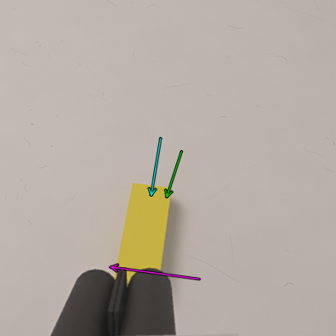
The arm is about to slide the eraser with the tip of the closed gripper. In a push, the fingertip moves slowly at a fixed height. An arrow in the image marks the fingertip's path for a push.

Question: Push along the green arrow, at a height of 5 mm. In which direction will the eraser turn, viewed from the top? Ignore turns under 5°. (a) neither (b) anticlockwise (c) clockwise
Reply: a
